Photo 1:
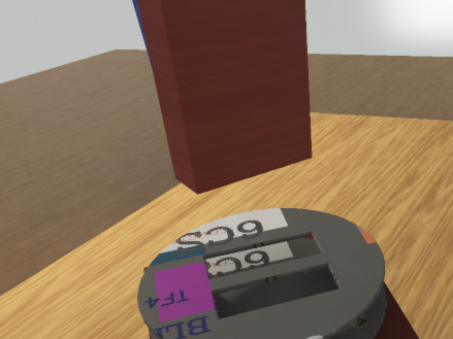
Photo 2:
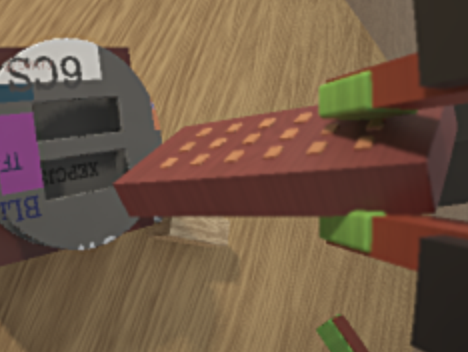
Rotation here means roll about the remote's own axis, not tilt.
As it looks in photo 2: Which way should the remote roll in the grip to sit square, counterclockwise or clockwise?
Clockwise
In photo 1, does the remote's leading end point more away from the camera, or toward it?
Away
